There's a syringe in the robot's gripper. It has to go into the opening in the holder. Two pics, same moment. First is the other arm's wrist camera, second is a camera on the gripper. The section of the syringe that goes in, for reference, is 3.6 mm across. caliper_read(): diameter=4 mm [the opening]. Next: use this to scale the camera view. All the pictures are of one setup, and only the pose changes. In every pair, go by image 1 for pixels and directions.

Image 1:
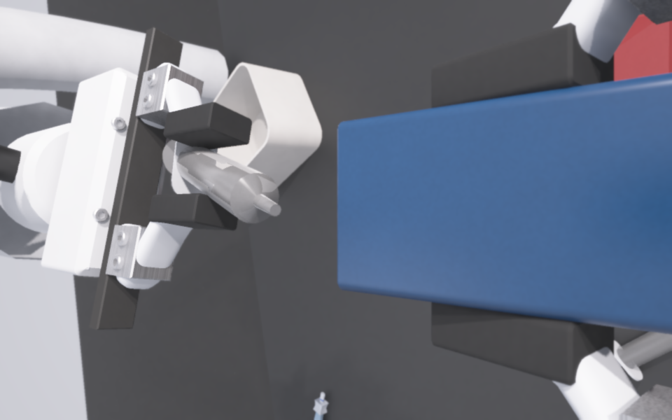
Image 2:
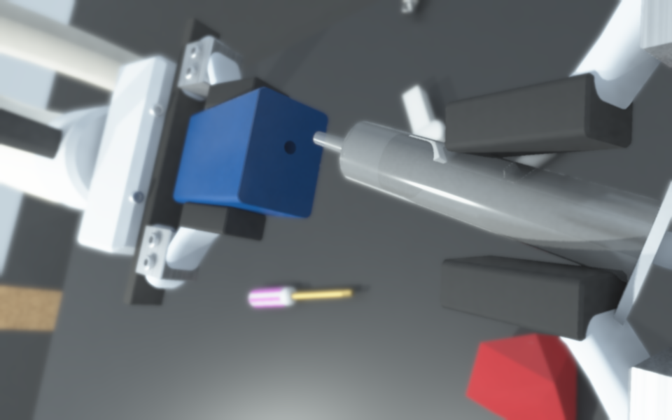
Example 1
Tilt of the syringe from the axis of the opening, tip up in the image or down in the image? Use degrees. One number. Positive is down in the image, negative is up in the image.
14.5
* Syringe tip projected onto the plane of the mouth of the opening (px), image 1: (355, 210)
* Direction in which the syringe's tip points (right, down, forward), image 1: [0.54, 0.25, -0.81]

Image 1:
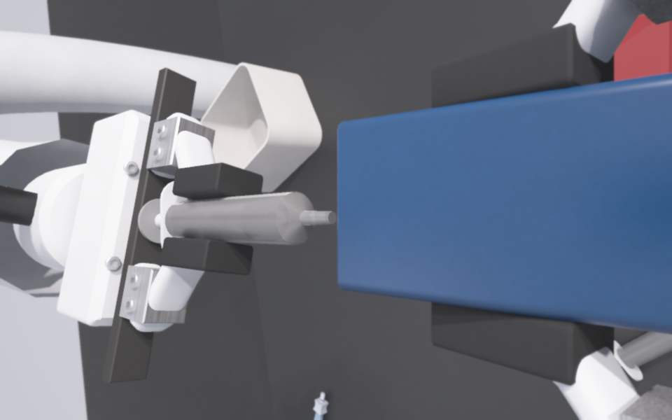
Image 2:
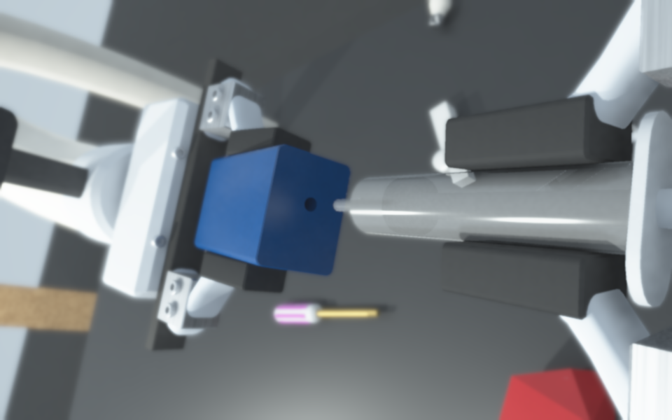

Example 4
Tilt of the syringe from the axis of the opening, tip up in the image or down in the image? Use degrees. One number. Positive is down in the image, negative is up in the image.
-1.3
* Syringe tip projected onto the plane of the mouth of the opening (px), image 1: (374, 218)
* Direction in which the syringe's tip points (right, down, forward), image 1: [0.75, -0.03, -0.66]
